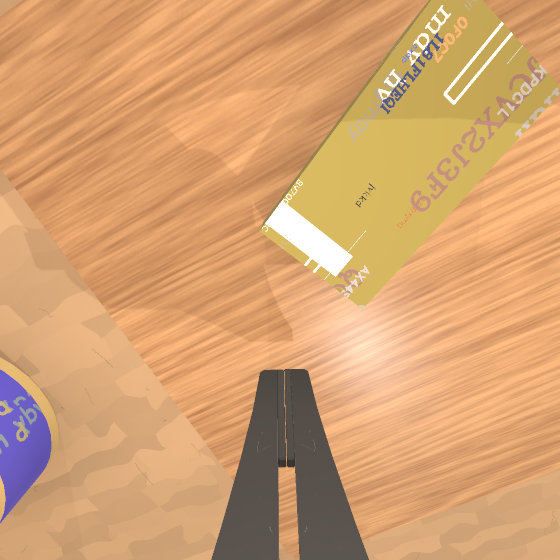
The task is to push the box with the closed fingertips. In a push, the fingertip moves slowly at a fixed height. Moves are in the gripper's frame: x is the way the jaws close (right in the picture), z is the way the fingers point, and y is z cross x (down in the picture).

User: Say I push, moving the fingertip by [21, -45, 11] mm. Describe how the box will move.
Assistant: It slides along with almost no turn.

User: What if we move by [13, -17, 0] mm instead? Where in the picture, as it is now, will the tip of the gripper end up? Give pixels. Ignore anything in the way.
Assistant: [318, 340]

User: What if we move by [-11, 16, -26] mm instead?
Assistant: [255, 463]

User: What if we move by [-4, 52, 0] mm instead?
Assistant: [278, 448]
